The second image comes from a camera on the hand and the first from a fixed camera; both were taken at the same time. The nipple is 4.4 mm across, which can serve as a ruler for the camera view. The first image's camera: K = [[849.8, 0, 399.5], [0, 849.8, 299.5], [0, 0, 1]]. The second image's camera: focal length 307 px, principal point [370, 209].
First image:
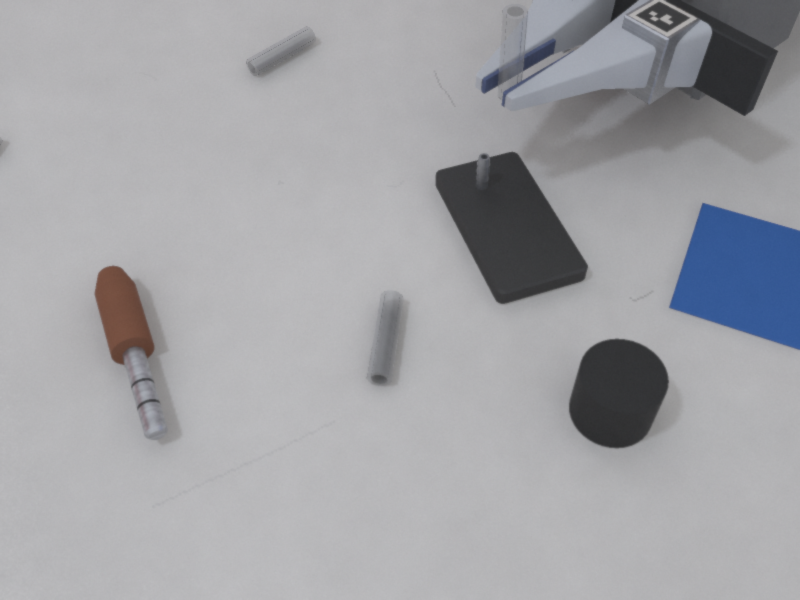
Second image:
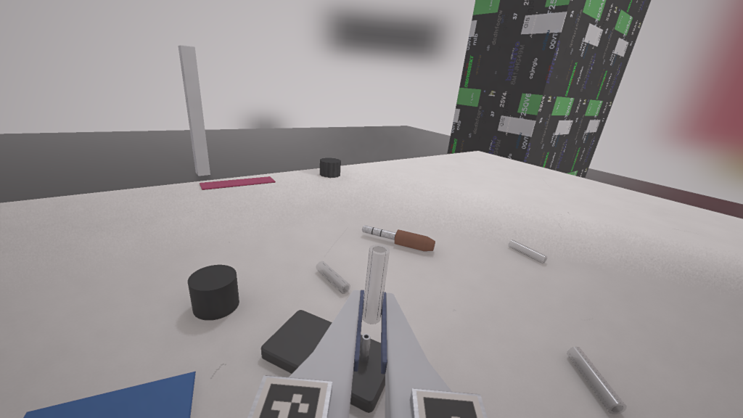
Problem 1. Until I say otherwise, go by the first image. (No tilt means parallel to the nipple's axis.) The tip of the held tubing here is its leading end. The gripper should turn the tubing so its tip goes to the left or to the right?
So the tip goes to the left.
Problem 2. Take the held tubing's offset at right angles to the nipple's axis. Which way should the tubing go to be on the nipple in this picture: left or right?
left
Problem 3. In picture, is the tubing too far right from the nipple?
Yes
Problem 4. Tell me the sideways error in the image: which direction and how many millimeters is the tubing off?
Right, 5.8 mm
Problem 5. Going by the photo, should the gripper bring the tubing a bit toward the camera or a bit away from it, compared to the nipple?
A bit toward the camera, 8.0 mm.
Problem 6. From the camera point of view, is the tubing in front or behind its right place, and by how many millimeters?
Behind, 8.0 mm
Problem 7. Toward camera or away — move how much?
8.0 mm toward the camera.
